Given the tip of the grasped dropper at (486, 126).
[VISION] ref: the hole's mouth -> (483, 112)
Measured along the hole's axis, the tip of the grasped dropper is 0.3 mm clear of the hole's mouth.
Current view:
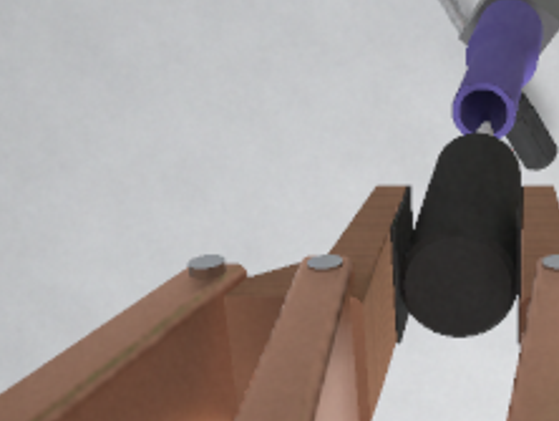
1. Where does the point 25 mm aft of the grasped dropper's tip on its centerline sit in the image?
(481, 152)
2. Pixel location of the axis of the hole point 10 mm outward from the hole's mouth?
(479, 125)
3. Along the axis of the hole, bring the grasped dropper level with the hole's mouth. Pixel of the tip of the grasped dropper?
(486, 125)
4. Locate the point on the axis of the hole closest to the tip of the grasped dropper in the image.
(483, 112)
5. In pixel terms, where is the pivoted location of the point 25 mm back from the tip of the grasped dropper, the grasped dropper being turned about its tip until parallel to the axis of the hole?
(475, 161)
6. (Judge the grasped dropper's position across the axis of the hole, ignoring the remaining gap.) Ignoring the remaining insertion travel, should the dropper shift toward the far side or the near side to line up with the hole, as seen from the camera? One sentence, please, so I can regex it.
It should shift toward the near side.
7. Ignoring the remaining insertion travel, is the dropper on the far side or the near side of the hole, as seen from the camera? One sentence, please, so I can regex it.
It is on the far side.
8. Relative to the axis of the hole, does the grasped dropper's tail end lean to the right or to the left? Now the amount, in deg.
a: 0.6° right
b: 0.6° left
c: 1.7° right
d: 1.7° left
c
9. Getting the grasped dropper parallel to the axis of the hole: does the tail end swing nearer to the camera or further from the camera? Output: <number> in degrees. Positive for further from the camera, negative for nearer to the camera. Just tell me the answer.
5.7
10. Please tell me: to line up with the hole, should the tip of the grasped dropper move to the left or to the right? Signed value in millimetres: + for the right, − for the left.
-1.8
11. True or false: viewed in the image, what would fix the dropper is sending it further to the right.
False
